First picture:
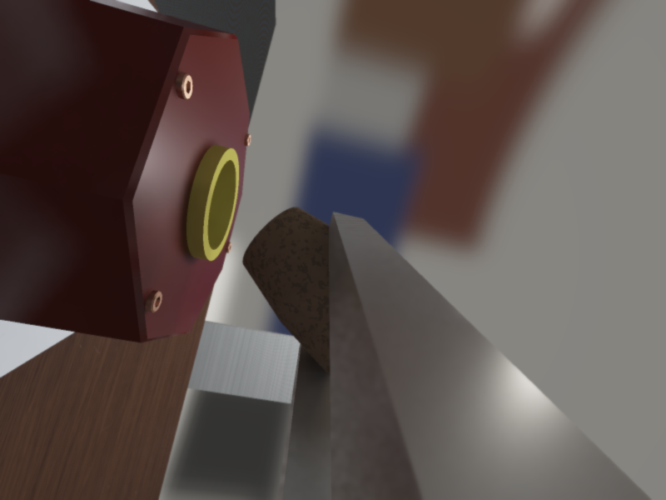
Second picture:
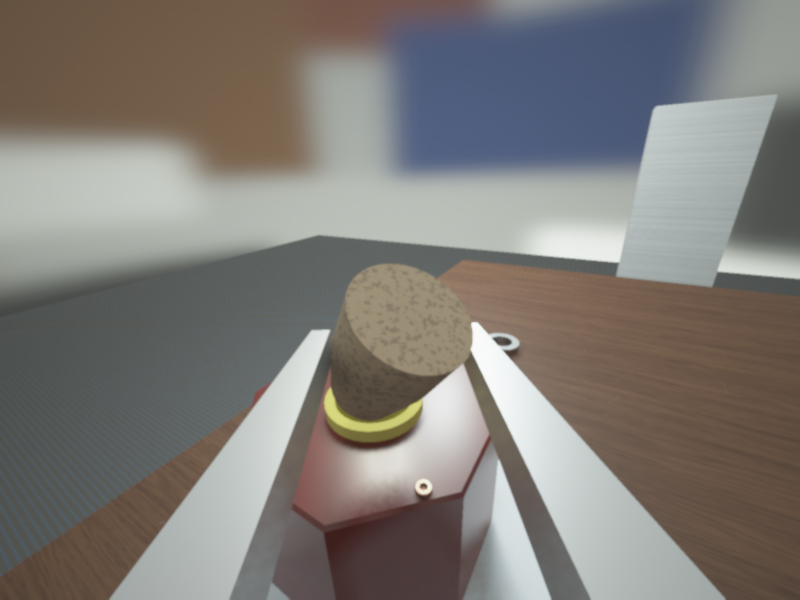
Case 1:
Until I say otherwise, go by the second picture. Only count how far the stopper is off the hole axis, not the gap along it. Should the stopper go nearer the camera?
No
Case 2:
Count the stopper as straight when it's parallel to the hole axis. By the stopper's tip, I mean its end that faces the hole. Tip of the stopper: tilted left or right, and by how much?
Left by 19°
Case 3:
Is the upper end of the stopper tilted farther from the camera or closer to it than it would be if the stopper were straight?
closer
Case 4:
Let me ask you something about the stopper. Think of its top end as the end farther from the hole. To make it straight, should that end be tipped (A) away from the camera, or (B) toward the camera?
A
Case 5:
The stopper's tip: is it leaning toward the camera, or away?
away
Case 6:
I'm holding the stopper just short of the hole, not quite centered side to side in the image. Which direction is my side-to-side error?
Leftward.
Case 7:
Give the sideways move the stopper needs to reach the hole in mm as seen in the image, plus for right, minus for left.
+2.4 mm
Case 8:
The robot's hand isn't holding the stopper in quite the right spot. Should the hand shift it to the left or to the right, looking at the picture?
It should shift it to the right.
